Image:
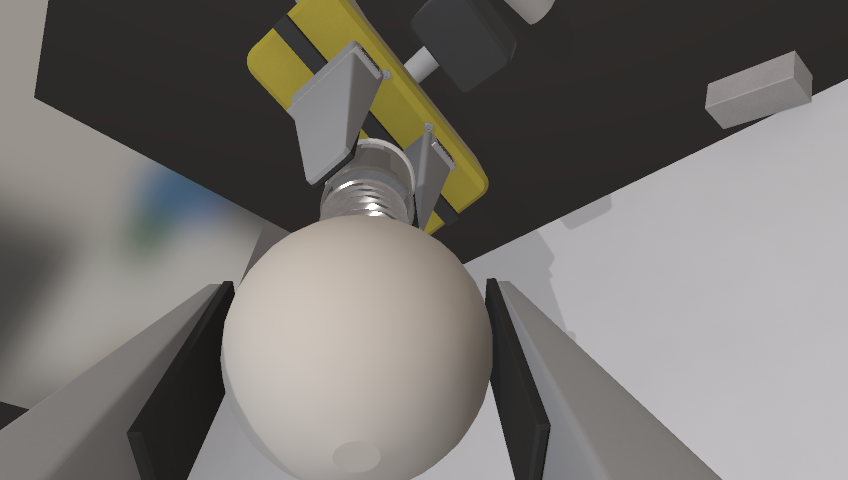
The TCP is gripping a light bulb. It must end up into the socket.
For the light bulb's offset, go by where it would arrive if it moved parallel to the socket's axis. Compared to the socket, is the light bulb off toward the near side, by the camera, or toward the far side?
Toward the near side, 3.1 mm.
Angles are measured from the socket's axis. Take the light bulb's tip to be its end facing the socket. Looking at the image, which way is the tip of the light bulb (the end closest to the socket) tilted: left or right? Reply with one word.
left
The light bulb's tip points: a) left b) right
a
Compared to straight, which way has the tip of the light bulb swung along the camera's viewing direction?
Toward the camera
